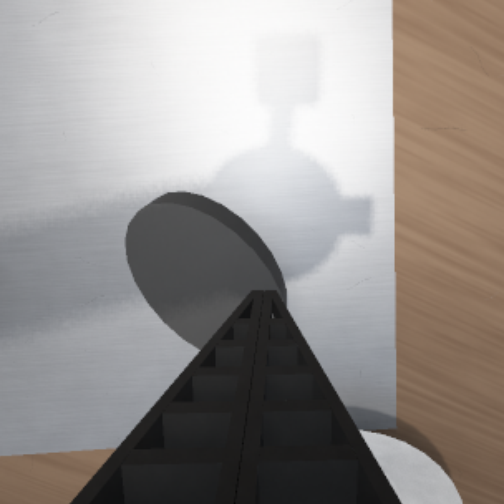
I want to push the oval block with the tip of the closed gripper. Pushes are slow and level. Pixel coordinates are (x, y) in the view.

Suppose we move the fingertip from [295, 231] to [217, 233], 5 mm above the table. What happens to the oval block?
It slides, and turns counterclockwise by about 30° (seen from above).
